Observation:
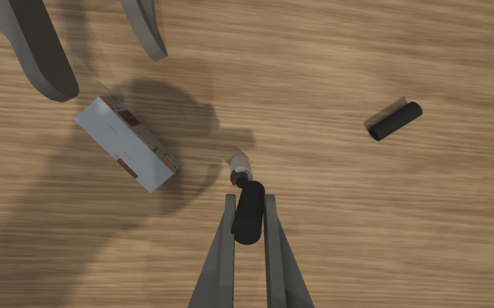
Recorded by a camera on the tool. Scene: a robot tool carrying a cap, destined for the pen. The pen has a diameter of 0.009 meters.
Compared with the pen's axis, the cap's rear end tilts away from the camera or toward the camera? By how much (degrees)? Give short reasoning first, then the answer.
Leading end at (253, 190)
30 mm back along its center line: (247, 222)
If it were straight, that would be at (258, 217)
The difference has a component of 4.1 px away from the camera
At about 2.02 px/mm, that's 4.1 / 2.02 = 2.0 mm
Its rear end leans asin(2.0 / 30) = 4° that way, so its leading end points toward the camera
Answer: Away, 4 deg
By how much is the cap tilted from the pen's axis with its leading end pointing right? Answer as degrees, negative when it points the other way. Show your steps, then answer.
Leading end at (253, 190)
30 mm back along its center line: (247, 222)
If it were straight, that would be at (258, 217)
The difference has a component of 11.9 px left
At about 2.25 px/mm, that's 11.9 / 2.25 = 5.3 mm
Its rear end leans asin(5.3 / 30) = 10° that way, so its leading end points right
Answer: 10
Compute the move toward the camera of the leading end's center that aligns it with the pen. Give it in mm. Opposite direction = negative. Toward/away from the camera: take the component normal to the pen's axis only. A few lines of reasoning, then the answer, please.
Leading end at (253, 190), pen at (242, 185)
Gap along the axis ≈ 14.3 mm
Pushed straight on, it lands at (251, 181)
Its miss has a component of 2.7 px toward the camera
Scale that way ≈ 1.51 px/mm
Offset = 2.7 / 1.51 = 1.8 mm
Answer: -1.8
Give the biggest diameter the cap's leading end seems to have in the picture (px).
23 px
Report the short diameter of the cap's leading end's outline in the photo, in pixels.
20 px
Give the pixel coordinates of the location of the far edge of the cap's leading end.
(255, 200)
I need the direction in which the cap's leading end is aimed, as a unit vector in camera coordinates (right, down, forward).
[0.11, -0.33, 0.94]
